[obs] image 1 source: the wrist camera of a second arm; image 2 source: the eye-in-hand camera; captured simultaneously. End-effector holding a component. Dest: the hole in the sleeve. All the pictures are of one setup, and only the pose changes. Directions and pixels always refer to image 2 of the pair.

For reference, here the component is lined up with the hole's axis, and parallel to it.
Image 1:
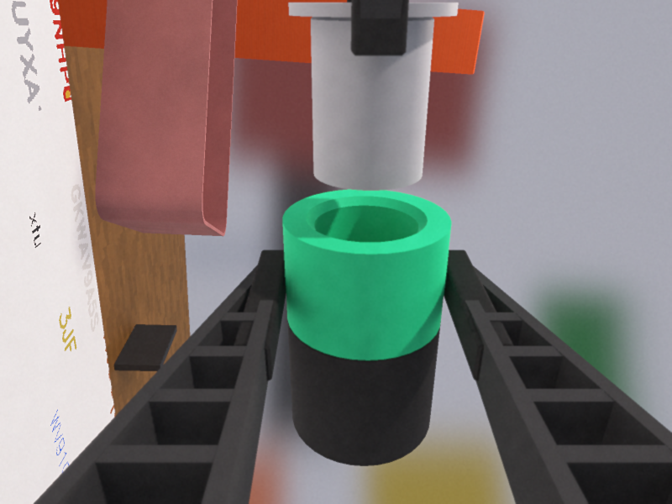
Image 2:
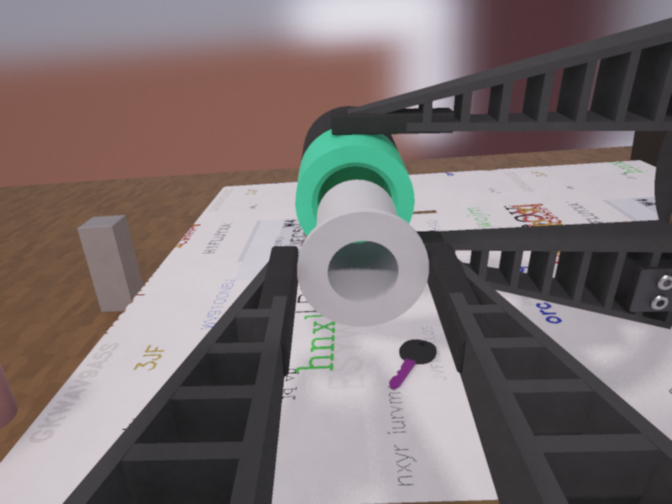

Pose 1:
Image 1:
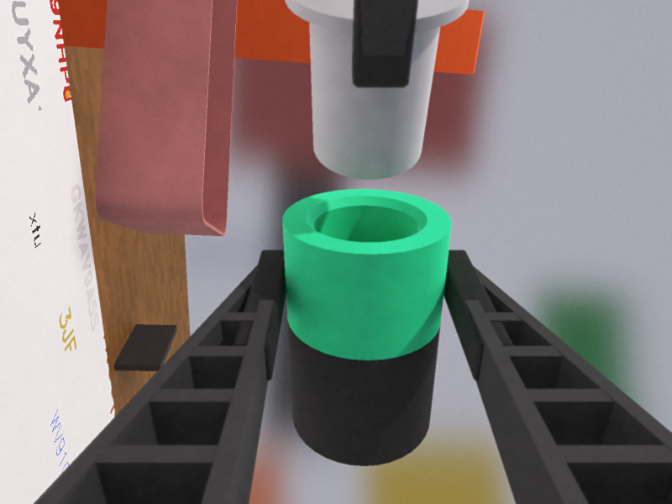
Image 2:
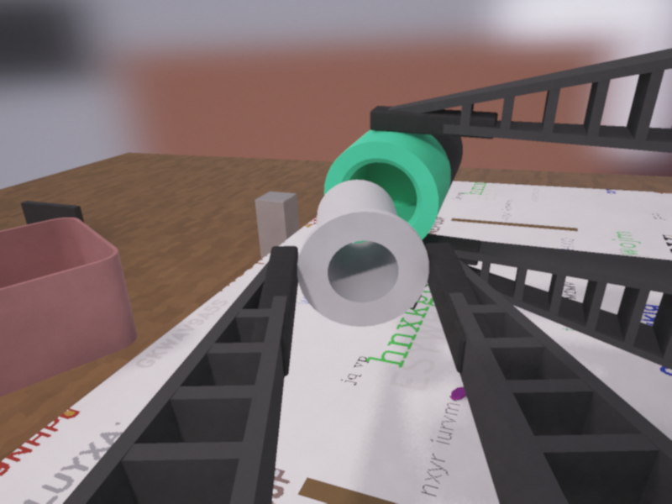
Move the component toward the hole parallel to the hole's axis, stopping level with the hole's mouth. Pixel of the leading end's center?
[371, 198]

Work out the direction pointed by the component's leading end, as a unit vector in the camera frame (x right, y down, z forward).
[-0.01, -0.46, 0.89]

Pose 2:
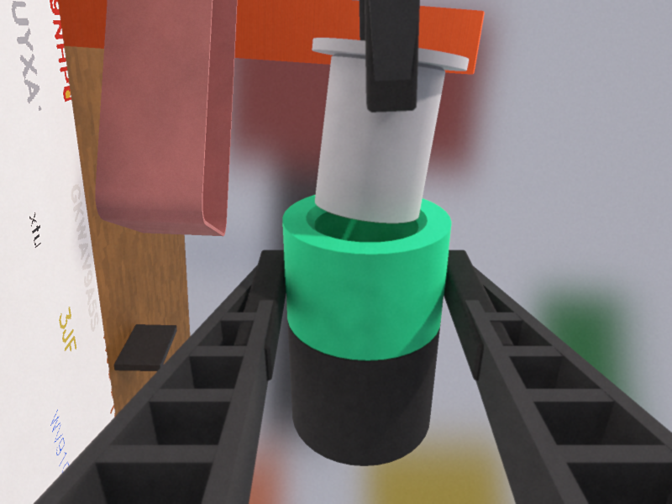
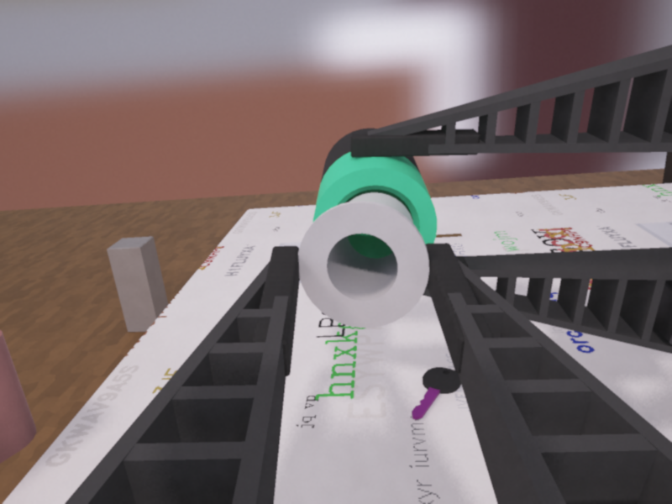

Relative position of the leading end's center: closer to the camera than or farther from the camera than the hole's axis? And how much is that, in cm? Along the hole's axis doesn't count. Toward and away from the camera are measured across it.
0.0 cm

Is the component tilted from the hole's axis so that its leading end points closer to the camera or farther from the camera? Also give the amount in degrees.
Farther, 8°

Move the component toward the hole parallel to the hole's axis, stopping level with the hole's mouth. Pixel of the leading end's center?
[374, 228]

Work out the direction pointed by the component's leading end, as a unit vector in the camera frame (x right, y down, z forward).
[0.16, -0.30, 0.94]

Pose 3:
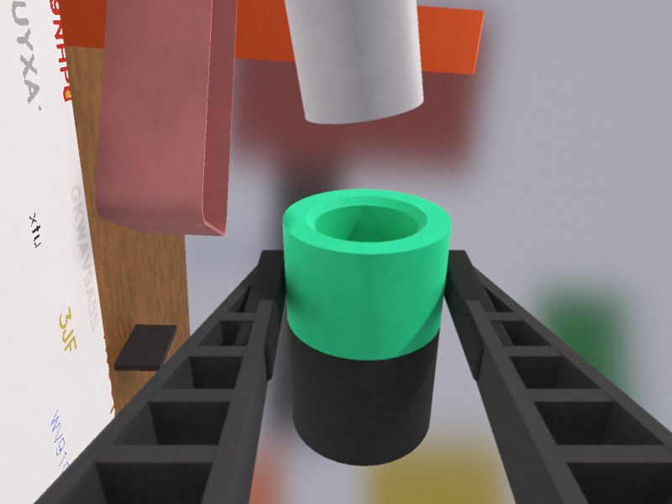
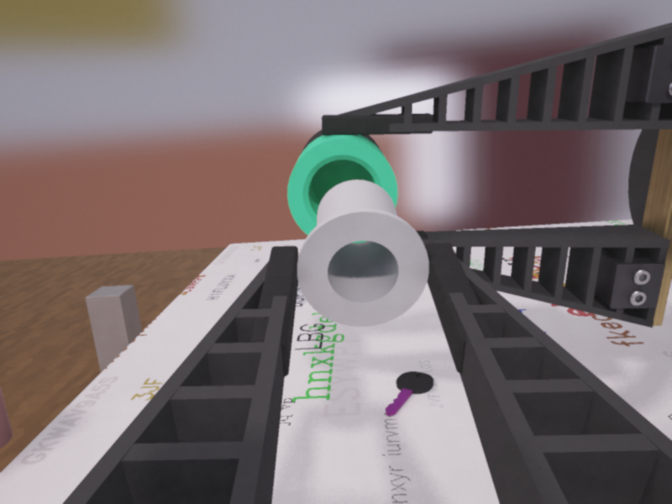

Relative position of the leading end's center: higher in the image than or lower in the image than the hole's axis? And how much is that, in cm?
Lower, 0.1 cm

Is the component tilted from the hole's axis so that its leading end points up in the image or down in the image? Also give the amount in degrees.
Up, 9°

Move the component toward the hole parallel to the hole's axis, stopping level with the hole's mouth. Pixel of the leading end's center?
[353, 198]

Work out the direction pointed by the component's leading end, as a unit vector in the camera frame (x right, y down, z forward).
[-0.01, -0.46, 0.89]

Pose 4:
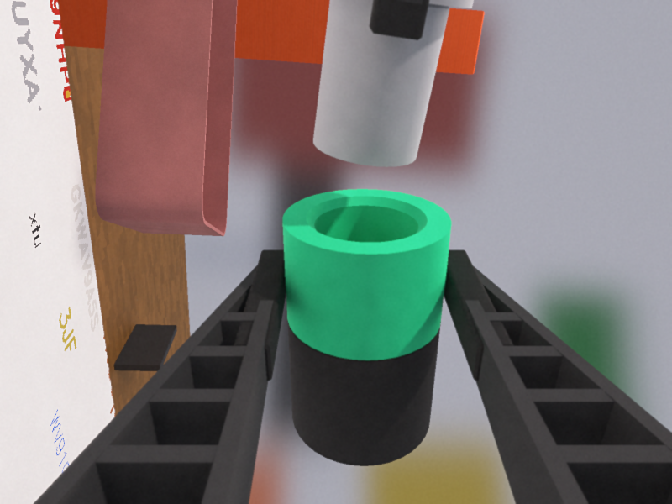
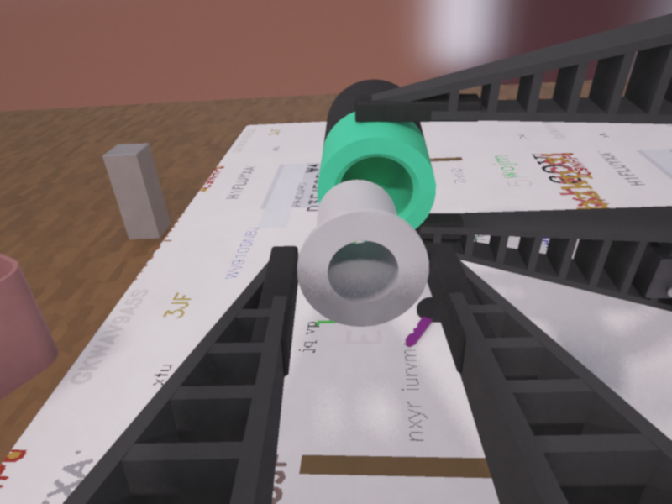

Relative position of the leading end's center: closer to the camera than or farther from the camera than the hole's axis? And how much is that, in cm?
0.0 cm

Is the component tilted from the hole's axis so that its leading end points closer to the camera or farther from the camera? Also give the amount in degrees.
Farther, 8°

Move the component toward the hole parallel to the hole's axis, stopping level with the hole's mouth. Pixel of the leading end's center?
[356, 194]

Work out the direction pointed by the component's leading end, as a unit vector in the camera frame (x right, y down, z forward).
[-0.01, -0.46, 0.89]

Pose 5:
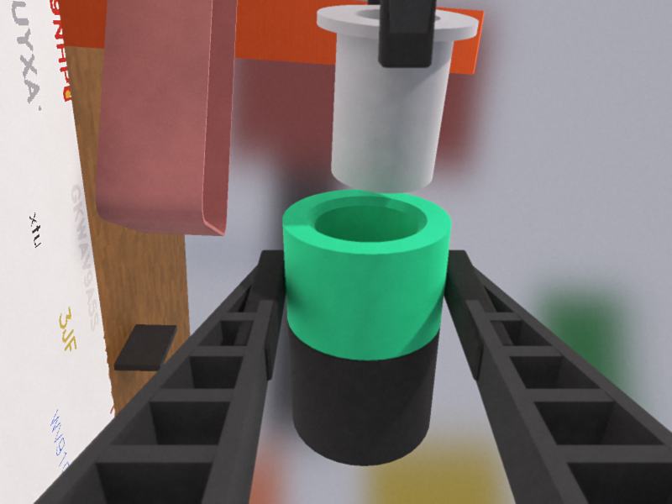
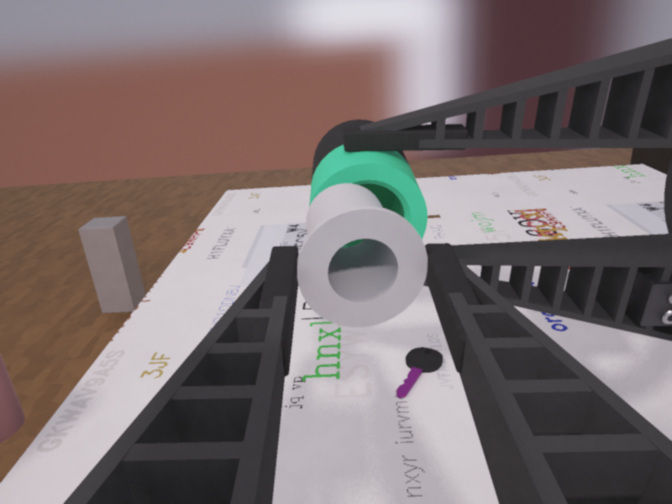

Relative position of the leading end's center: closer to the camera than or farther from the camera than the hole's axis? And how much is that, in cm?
Closer, 0.4 cm

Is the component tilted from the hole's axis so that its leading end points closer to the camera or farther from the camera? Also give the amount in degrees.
Farther, 2°

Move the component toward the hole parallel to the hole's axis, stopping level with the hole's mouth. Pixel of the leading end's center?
[344, 210]

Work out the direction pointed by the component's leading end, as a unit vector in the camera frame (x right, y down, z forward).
[-0.11, -0.41, 0.90]
